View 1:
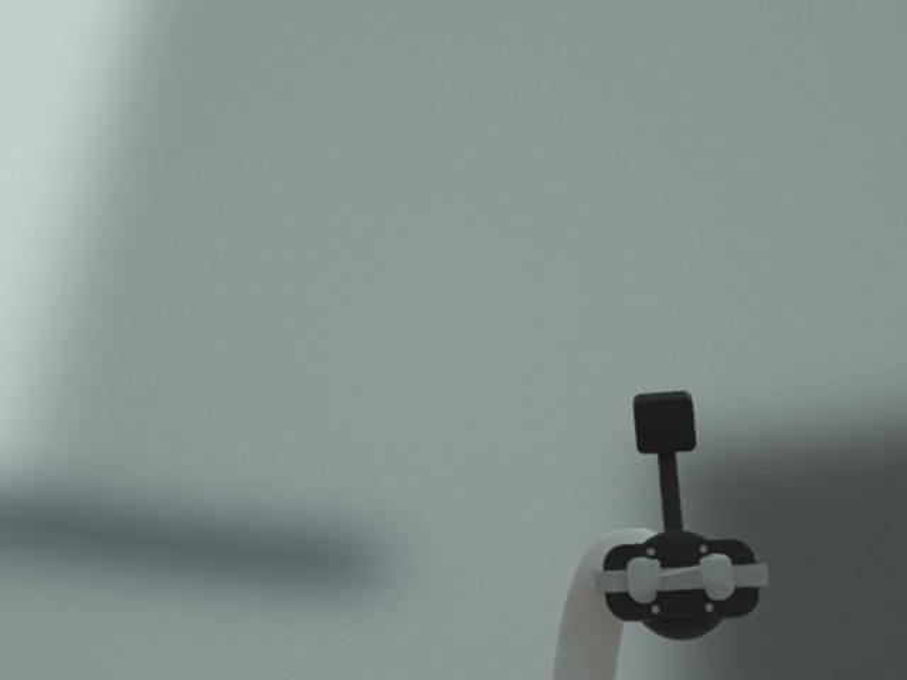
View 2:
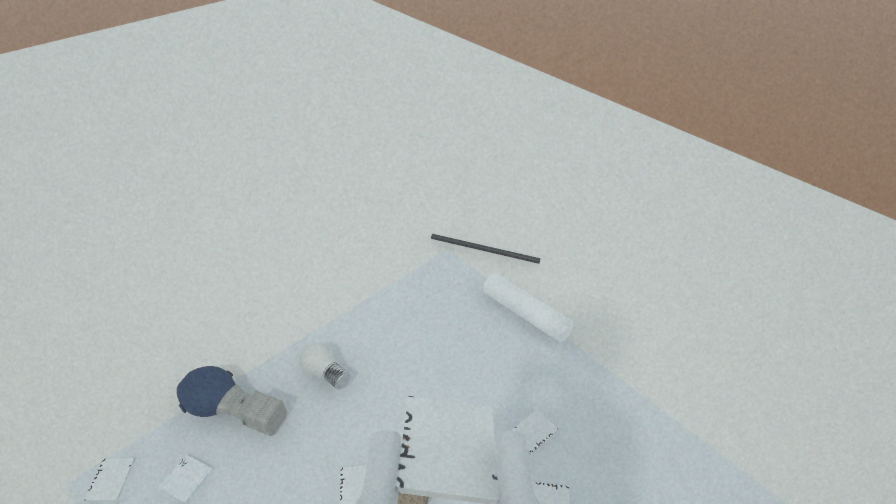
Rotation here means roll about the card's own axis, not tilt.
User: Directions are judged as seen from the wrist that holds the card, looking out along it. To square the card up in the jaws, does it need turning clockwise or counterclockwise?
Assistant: counterclockwise
